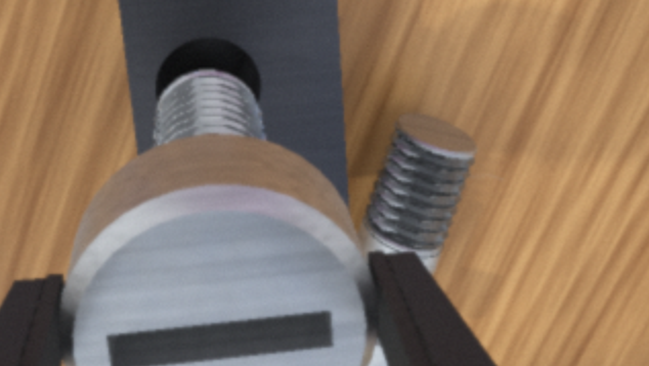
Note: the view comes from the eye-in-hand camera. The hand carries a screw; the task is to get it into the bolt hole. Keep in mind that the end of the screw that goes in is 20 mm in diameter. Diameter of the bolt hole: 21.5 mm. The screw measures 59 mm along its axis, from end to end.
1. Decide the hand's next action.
It's lined up and straight, so push it straight in.

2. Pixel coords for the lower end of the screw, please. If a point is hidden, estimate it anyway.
(207, 116)

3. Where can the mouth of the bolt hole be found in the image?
(208, 87)

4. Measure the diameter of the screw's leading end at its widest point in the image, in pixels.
97

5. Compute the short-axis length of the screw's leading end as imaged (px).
88

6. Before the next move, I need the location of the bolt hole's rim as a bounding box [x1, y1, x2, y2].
[155, 37, 261, 136]

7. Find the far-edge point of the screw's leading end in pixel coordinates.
(210, 160)

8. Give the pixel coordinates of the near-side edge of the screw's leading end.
(204, 71)

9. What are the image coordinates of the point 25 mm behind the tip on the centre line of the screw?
(211, 186)

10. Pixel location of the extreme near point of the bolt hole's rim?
(205, 37)

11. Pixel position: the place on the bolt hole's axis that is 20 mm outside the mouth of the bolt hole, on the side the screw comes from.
(211, 132)

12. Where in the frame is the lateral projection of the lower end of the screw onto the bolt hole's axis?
(210, 116)

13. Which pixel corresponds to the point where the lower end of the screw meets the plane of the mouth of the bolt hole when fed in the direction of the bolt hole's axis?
(205, 87)
